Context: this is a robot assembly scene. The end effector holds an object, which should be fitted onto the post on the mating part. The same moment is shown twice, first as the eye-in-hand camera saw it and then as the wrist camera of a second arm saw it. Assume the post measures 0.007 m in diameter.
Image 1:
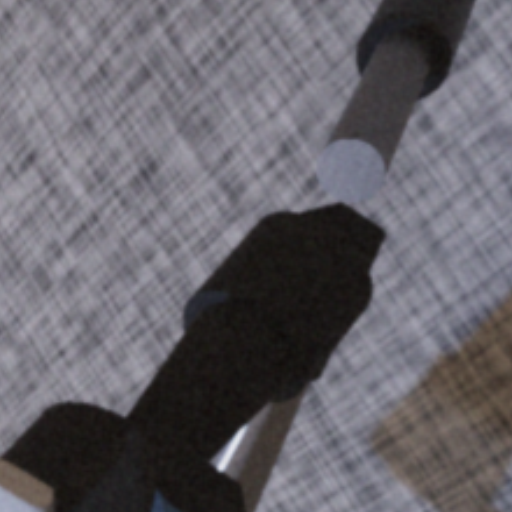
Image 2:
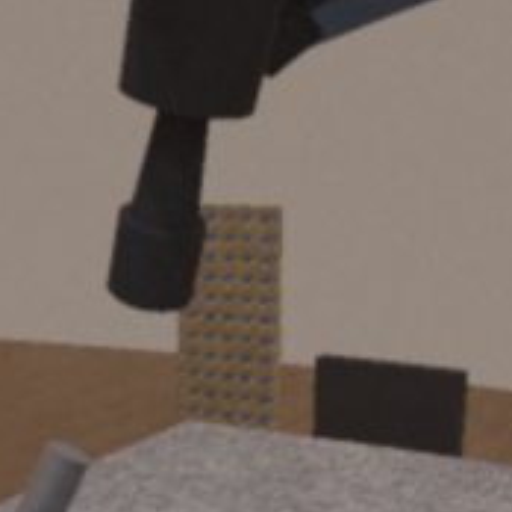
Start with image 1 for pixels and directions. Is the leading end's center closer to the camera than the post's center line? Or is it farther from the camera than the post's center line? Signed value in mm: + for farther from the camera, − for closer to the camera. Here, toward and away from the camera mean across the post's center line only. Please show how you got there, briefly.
Image 1: leading end at (312, 264), post at (350, 171)
Image 2: leading end at (149, 292), post at (69, 452)
Let g be the gap along the axis, d the offset away from image 1's camera, and s the offset to the right in image 1
s ≈ 0.4 mm
In image 1 it looks 8.8 mm out along the axis: 0.39 g + 0.92 d = 8.8
In image 2 it looks 25.0 mm out along the axis: 0.97 g - 0.25 d - 0.02 s = 25.0
Solving: g = 25.5 mm, d = -1.2 mm
Answer: -1.2
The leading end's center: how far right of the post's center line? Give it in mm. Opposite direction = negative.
0.4
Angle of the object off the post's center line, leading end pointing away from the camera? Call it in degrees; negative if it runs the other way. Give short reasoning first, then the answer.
Leading end at (312, 264)
20 mm back along its center line: (189, 412)
If it were straight, that would be at (264, 369)
The difference has a component of 83.8 px farther from the camera
At about 10.62 px/mm, that's 83.8 / 10.62 = 7.9 mm
Its tail end leans asin(7.9 / 20) = 23° that way, so its leading end points closer to the camera
Answer: -23
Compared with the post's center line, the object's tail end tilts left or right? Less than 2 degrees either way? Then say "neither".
left
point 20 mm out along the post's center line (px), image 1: (314, 248)
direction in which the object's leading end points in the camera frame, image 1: [0.61, -0.62, 0.50]
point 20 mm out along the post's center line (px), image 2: (128, 327)
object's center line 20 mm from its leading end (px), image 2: (174, 160)
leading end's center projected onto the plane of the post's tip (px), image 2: (73, 451)
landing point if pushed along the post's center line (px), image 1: (359, 162)
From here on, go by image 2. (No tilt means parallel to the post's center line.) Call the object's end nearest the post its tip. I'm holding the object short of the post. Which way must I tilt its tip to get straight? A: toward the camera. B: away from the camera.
A
